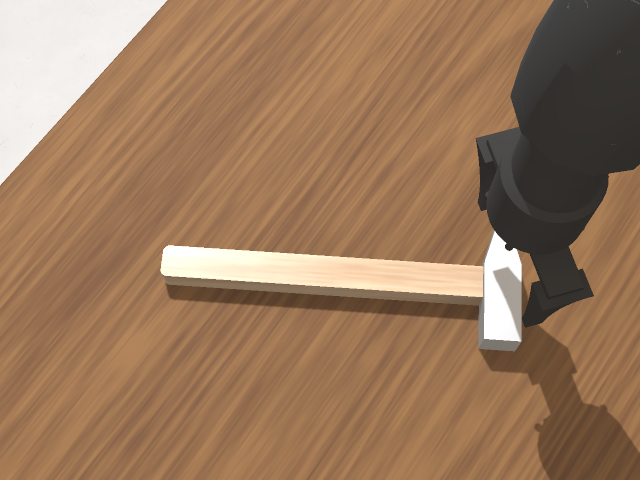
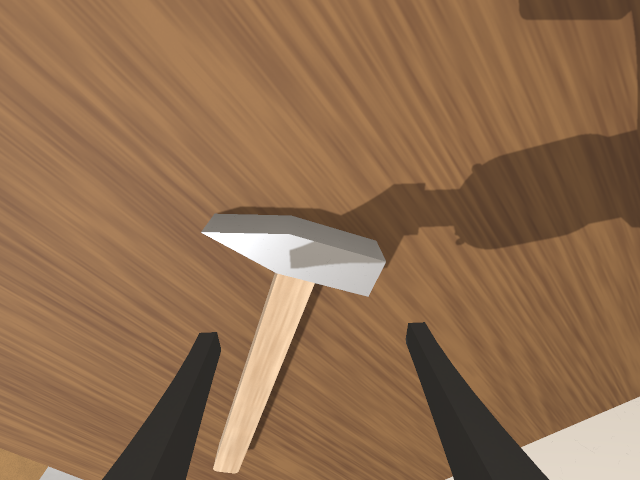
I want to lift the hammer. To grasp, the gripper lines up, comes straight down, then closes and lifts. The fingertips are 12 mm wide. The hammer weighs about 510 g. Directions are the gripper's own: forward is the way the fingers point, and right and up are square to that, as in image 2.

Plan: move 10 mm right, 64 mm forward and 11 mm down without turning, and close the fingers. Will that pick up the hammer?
Yes.

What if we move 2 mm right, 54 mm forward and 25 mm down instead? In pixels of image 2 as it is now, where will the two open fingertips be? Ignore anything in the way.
(251, 304) and (378, 298)

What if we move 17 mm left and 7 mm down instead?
(183, 353) and (367, 344)

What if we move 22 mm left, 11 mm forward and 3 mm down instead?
(177, 328) and (351, 320)

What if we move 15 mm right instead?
(255, 338) and (441, 329)

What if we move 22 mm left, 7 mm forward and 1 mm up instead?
(171, 327) and (352, 319)

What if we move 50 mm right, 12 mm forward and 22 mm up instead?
(334, 276) and (516, 268)

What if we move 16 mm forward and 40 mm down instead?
(240, 372) and (388, 364)

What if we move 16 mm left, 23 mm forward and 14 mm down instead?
(203, 326) and (359, 319)
